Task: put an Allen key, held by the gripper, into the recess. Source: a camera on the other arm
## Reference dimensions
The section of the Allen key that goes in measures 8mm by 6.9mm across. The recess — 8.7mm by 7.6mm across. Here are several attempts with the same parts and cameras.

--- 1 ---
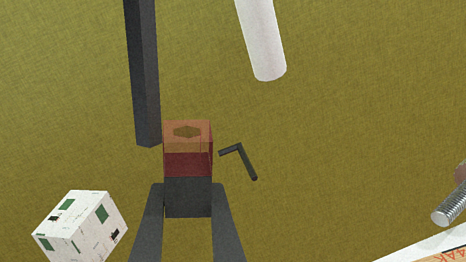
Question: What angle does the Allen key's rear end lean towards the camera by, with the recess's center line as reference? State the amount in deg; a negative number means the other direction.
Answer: 6

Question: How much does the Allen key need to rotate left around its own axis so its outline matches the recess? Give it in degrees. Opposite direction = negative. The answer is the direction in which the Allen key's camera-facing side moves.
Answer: 6

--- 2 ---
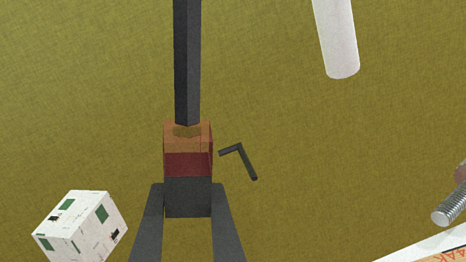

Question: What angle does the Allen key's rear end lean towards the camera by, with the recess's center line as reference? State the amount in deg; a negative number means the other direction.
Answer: 0

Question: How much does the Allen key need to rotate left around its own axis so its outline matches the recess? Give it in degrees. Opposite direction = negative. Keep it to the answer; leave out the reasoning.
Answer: 0

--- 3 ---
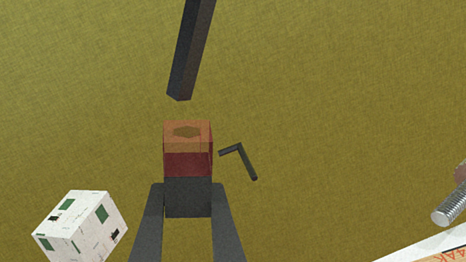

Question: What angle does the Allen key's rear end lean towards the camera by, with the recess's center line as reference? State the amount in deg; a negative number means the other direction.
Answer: 16

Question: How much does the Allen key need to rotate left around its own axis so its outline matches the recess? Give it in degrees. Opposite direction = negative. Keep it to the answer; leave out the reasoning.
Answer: -7

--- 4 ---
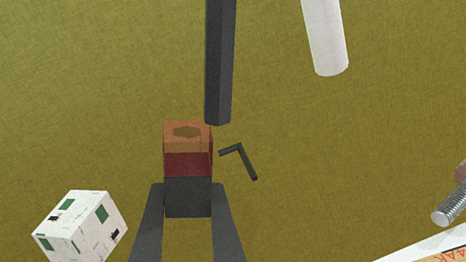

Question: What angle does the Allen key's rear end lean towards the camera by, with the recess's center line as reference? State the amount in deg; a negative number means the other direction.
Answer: 0

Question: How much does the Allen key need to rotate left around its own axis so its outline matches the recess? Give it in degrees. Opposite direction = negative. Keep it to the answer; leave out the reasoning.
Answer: 3
